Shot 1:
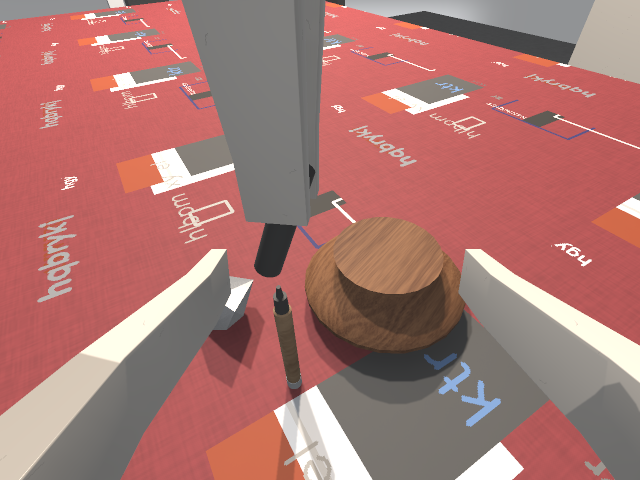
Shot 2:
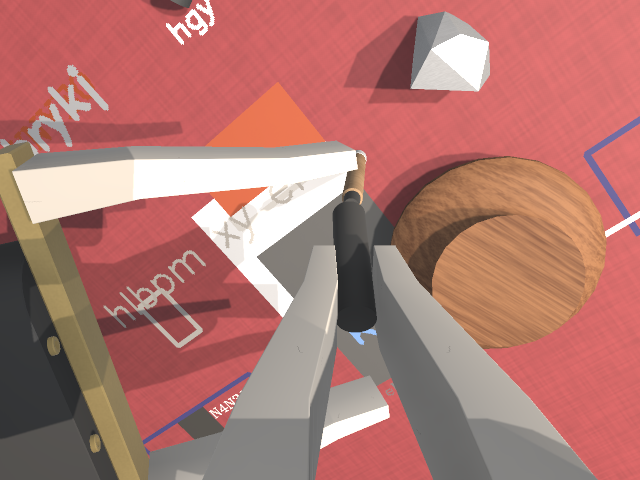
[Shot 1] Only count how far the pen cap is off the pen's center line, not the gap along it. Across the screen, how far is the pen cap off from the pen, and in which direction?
2.6 mm to the left
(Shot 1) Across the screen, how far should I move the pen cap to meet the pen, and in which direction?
2.6 mm to the right
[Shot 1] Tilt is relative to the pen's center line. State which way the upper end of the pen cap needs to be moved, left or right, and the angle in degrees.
Left, 19 degrees
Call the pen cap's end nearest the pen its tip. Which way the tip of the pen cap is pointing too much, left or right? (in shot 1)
It points too much to the left.
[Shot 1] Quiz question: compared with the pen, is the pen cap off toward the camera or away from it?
Away from it
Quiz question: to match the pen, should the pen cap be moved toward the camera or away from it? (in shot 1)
Toward it
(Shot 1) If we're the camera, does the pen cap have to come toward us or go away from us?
toward us
